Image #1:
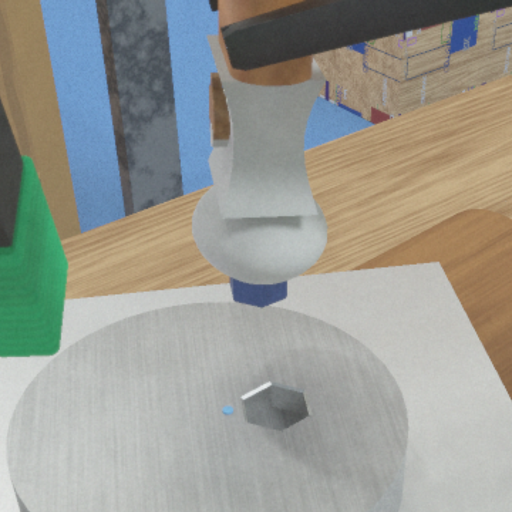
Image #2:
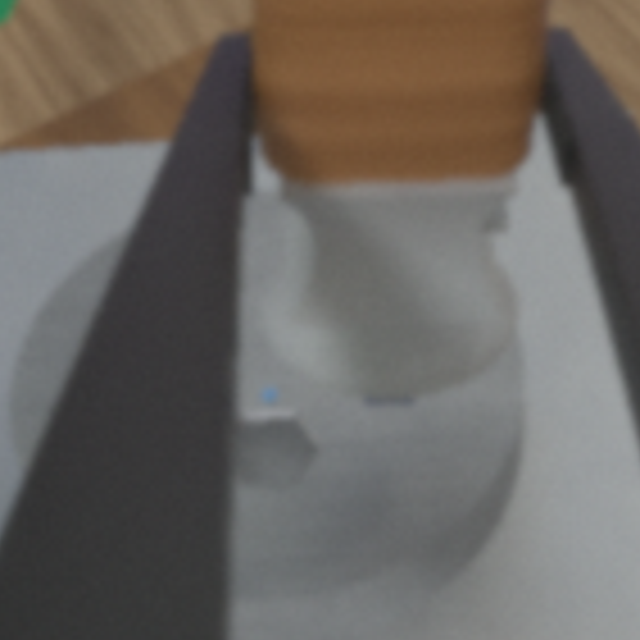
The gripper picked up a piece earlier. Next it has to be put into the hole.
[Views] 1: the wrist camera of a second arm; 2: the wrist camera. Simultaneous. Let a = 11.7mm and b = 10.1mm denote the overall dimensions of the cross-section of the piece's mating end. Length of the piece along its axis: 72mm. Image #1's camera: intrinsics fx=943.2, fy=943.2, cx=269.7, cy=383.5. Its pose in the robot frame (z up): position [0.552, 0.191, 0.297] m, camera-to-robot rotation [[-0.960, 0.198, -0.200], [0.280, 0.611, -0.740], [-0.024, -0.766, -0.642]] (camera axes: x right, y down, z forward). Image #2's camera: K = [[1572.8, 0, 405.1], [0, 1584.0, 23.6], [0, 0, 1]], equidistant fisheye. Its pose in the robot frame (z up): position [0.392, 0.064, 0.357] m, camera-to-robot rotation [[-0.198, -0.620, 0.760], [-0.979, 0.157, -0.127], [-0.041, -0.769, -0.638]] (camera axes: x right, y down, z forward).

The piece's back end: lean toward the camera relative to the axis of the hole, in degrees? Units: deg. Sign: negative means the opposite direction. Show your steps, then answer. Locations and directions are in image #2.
If it were straight, the piece would be seen about 38° from end-on
It's seen about 34° from end-on
Its back end leans 38 - 34 = 4° toward the camera, so its tip points away from the camera
=> 4
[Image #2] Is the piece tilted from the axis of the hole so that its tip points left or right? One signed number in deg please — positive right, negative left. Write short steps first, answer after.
Tip at (387, 373)
50 mm back along its center line: (397, 98)
If it were straight, that would be at (364, 80)
The difference has a component of 29.5 px right
At about 9.51 px/mm, that's 29.5 / 9.51 = 3.1 mm
Its back end leans asin(3.1 / 50) = 4° that way, so its tip points left
=> -4
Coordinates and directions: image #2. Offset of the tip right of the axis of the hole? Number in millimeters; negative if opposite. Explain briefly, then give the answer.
Tip at (387, 373), hole at (269, 448)
Gap along the axis ≈ 14.1 mm
Pushed straight in, it lands at (392, 437)
Its miss has a component of 123.5 px right
Scale that way ≈ 7.43 px/mm
Offset = 123.5 / 7.43 = 16.6 mm
=> 16.6
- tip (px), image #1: (258, 292)
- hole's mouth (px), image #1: (275, 405)
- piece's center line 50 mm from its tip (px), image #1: (263, 18)
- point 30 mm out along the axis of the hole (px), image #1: (272, 268)
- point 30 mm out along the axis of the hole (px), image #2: (243, 305)
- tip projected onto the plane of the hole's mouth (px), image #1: (260, 351)
